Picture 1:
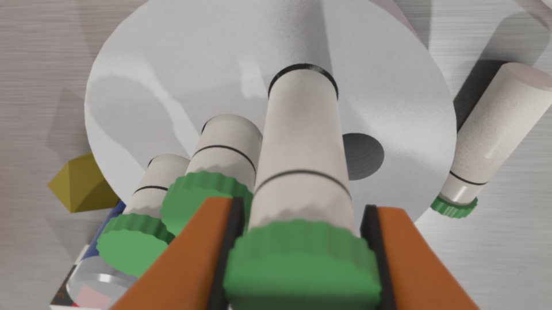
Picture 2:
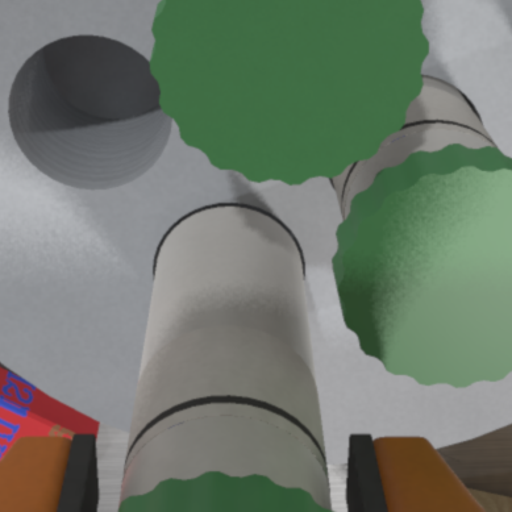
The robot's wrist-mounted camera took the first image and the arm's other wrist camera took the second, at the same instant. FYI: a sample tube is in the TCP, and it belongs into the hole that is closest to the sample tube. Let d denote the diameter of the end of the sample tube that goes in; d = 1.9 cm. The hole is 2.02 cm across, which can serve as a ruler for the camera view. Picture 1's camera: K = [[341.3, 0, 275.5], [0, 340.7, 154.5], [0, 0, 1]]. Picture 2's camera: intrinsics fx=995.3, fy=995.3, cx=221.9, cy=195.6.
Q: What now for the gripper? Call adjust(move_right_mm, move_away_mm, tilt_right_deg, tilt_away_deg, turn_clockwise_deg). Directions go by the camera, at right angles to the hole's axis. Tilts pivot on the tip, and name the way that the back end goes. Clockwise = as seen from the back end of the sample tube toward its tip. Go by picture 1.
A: adjust(0.0, -0.6, -1, 0, 0)
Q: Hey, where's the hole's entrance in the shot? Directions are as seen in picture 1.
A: [302, 96]
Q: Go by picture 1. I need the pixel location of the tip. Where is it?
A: [302, 98]
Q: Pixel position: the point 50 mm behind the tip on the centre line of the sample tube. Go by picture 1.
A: [301, 242]
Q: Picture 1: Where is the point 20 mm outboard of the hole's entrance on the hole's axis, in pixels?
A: [301, 137]
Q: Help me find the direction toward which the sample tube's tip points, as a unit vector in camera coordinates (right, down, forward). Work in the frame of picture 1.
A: [0.06, -0.63, 0.77]
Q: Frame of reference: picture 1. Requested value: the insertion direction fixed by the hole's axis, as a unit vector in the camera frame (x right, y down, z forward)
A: [0.08, -0.63, 0.77]
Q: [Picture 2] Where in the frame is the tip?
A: [229, 269]
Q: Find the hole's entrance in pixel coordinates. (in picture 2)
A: [229, 271]
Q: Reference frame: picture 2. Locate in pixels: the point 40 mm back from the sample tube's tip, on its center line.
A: [225, 469]
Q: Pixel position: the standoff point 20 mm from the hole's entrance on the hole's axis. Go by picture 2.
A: [230, 356]
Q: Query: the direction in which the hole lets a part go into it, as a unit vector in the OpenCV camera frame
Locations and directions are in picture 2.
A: [0.00, -0.41, 0.91]
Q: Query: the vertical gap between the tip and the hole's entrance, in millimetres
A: 0.3 mm
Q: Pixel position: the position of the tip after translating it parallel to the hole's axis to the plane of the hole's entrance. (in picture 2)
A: [229, 268]
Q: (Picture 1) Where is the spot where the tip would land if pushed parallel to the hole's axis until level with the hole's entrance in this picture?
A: [302, 98]
